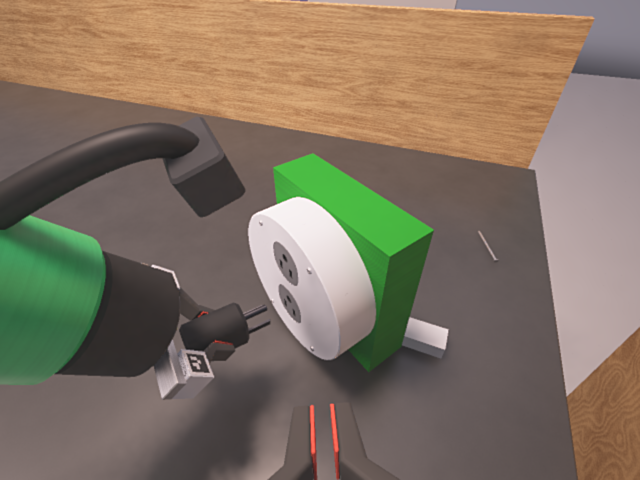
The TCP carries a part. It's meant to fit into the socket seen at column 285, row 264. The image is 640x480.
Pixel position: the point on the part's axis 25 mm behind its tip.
(234, 326)

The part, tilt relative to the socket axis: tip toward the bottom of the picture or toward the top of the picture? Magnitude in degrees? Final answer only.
5° down

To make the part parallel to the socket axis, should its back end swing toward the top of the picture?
No

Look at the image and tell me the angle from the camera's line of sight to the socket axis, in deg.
70

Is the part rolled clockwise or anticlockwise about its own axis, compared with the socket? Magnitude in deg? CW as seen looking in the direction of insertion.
12° clockwise

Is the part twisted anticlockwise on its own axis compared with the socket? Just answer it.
No

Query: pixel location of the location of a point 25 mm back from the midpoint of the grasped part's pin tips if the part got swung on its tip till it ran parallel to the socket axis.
(235, 328)

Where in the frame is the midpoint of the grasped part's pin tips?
(266, 311)

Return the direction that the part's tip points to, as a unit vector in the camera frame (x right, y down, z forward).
[0.86, -0.34, 0.38]

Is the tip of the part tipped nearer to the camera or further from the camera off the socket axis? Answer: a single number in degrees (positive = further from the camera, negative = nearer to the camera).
-4

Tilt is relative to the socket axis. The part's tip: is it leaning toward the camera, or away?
toward

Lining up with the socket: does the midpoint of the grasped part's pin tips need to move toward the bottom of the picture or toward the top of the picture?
Up

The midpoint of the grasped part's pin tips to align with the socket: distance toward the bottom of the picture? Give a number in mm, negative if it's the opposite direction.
-24

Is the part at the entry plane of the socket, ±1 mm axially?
No

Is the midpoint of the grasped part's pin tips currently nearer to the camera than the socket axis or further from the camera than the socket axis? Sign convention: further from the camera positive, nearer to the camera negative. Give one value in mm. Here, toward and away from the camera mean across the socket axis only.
16

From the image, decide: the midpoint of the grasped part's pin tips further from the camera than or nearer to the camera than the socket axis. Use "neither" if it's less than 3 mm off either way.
Further

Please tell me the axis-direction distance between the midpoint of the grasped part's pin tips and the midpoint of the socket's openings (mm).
24
